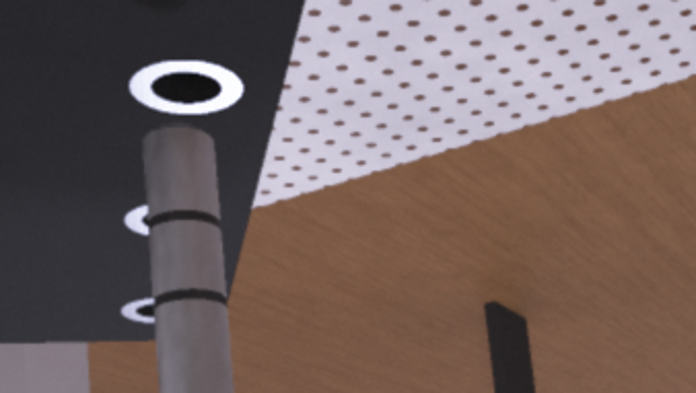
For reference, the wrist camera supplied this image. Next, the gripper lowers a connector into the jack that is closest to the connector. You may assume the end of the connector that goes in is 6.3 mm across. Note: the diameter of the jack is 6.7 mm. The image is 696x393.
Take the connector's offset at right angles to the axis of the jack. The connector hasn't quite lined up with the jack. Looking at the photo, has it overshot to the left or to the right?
It has overshot to the left.
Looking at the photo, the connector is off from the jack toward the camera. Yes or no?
Yes
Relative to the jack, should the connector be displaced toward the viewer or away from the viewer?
Away from the viewer
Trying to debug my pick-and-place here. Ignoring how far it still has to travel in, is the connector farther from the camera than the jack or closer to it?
Closer
